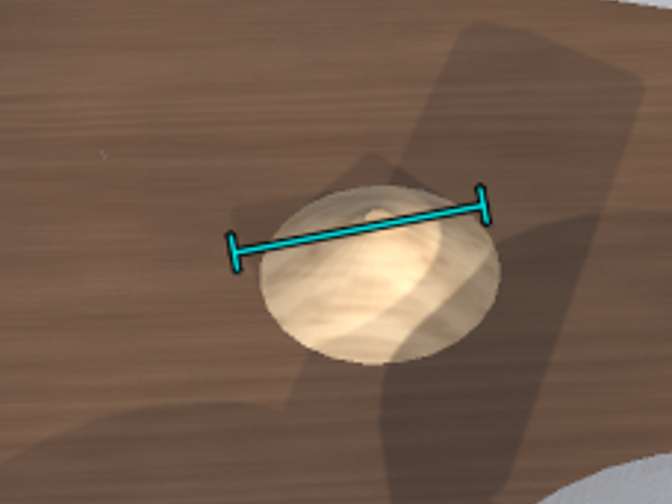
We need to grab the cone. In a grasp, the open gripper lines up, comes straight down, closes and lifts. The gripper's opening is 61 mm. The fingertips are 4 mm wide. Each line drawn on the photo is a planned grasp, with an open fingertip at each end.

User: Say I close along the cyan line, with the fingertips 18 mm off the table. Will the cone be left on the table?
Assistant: Yes
